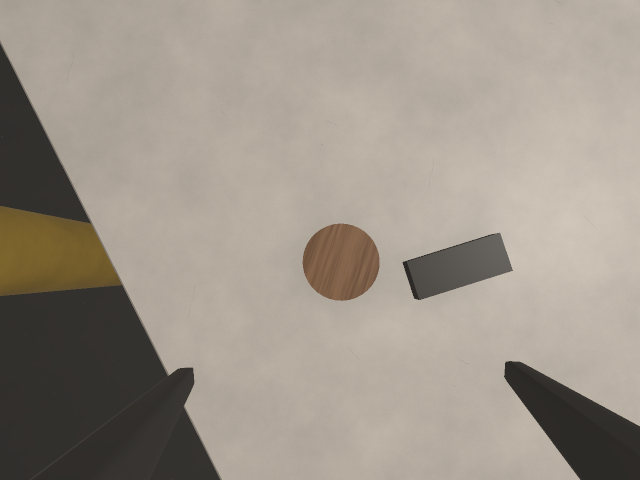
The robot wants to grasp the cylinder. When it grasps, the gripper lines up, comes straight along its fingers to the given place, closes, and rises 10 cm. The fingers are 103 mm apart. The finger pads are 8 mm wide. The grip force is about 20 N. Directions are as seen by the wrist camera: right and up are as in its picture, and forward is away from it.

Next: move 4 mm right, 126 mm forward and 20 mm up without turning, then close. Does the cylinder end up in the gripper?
No.

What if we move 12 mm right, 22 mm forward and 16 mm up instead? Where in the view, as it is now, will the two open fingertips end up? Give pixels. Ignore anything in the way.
(242, 315) and (508, 310)

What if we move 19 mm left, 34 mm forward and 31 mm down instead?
(175, 422) and (421, 417)
